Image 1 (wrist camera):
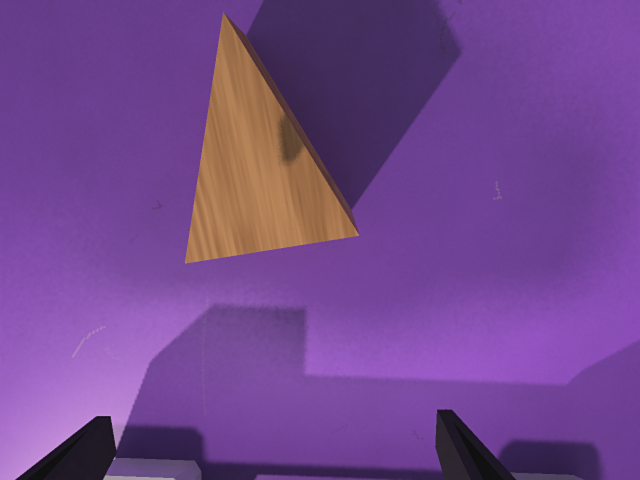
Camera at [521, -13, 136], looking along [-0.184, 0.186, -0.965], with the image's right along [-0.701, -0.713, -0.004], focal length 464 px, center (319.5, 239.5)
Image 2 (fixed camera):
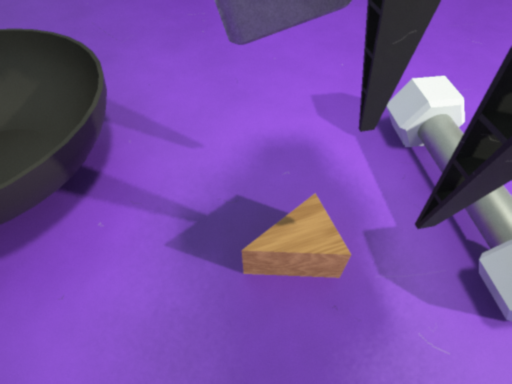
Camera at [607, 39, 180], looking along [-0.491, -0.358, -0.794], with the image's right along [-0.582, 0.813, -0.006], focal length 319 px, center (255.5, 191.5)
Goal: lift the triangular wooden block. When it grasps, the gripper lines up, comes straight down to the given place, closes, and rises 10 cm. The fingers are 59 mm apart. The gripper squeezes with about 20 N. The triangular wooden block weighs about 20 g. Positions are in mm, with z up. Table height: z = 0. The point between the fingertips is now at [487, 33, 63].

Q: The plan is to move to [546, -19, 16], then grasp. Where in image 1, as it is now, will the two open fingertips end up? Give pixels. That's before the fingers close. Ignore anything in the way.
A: [139, 18] and [388, 11]

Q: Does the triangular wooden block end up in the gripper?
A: Yes.
